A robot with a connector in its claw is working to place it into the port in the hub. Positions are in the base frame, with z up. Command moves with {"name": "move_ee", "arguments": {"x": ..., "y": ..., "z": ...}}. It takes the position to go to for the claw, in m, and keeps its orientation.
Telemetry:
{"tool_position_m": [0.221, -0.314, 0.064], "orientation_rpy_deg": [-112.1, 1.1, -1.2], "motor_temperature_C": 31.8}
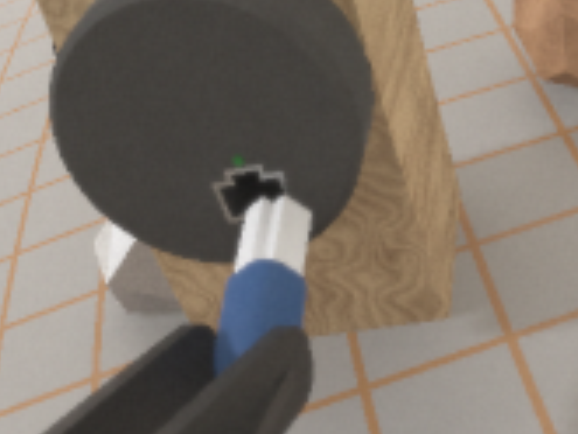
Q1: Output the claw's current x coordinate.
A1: 0.221
